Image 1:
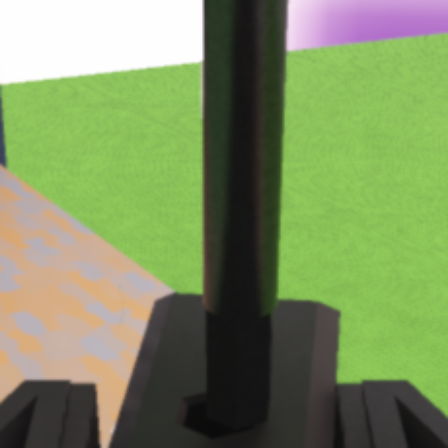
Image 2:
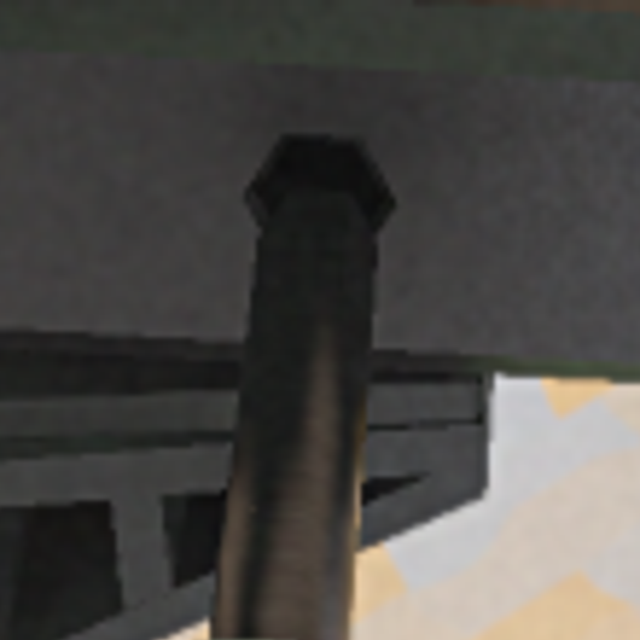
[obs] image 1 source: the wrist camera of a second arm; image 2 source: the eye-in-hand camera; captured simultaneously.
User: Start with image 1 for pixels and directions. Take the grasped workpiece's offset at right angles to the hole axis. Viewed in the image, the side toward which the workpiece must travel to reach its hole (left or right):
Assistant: Left
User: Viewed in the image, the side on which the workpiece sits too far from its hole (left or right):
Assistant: Right
